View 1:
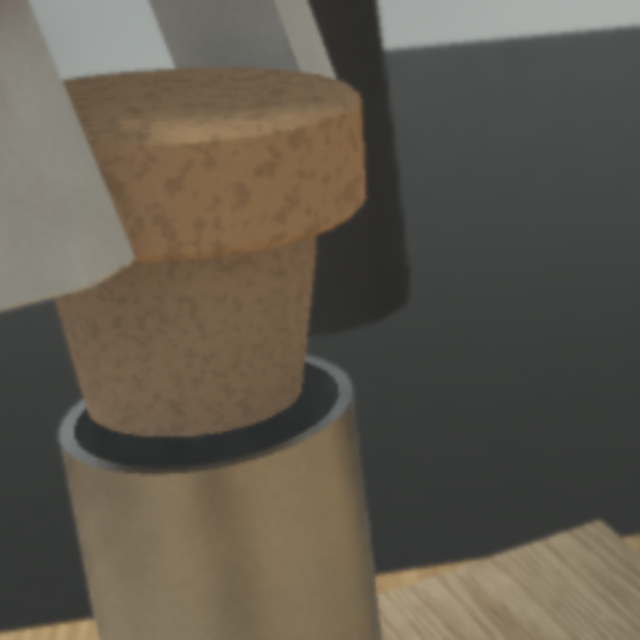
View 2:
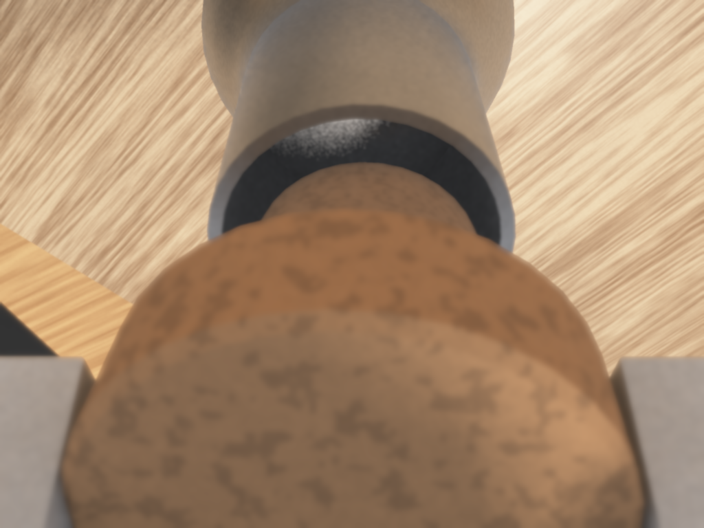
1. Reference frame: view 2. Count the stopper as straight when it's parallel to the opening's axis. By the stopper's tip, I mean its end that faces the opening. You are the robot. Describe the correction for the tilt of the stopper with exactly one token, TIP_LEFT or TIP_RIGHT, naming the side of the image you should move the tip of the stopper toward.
TIP_LEFT

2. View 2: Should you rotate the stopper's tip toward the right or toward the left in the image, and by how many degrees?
Toward the left, 3.0°

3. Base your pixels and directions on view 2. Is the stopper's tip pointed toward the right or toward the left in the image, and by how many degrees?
Toward the right, 3.0°

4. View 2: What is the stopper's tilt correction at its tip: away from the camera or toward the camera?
The tip needs 2.4° toward the camera.

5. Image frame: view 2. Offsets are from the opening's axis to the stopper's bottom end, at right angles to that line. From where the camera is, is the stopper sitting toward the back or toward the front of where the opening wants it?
back
